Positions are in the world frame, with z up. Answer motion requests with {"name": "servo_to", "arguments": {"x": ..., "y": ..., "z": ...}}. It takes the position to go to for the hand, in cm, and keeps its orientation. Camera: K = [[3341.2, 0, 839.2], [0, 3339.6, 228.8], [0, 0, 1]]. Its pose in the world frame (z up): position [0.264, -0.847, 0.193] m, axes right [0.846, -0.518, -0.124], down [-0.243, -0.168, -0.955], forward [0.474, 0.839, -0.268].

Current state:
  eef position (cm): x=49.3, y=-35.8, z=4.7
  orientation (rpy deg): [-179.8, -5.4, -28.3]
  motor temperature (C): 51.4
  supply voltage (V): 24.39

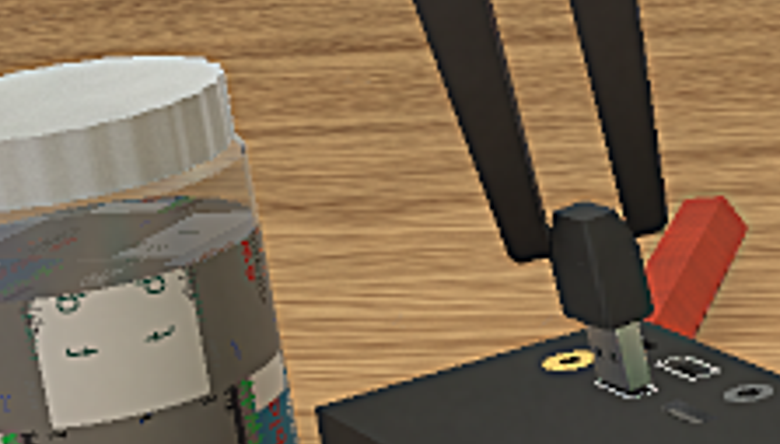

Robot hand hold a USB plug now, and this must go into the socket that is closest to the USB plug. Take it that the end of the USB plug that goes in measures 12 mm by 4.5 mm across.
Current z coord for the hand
4.7 cm
